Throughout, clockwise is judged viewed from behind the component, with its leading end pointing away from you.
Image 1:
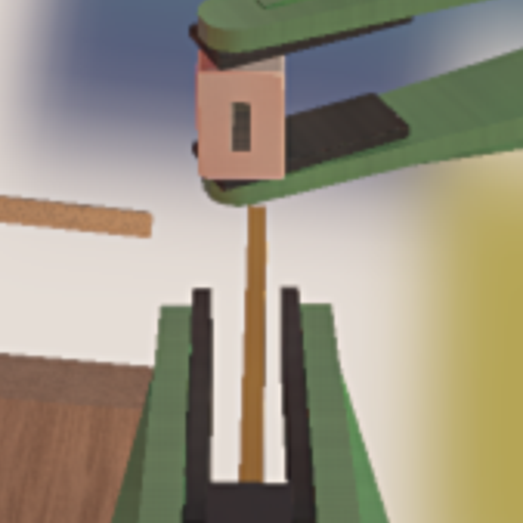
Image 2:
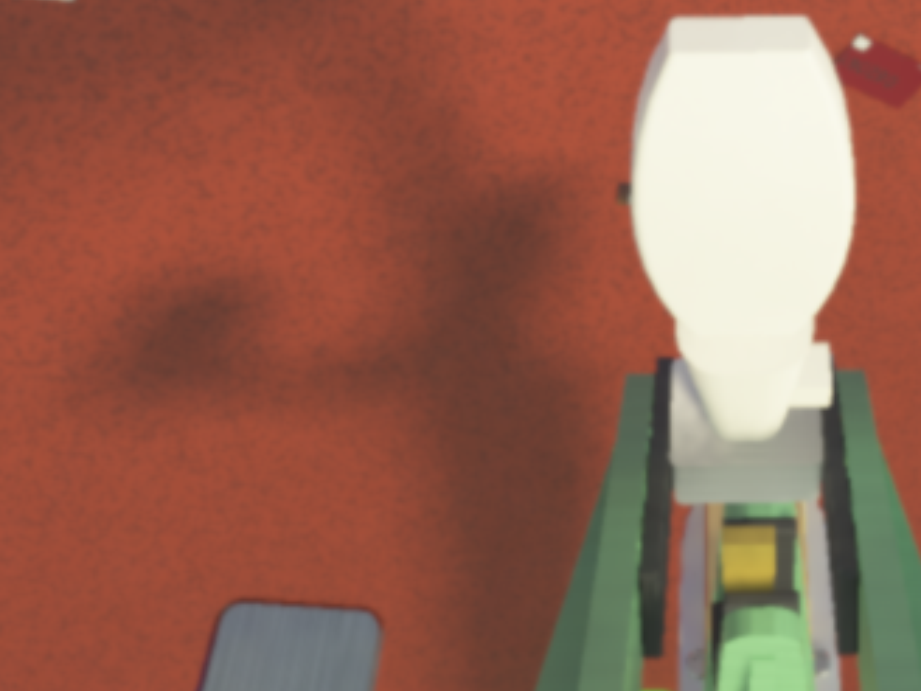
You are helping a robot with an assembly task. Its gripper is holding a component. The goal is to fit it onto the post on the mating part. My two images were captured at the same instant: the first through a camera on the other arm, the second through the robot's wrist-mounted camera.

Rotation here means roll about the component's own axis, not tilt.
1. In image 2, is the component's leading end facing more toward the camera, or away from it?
away
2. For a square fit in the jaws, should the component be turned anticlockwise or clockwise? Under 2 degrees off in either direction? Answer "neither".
neither
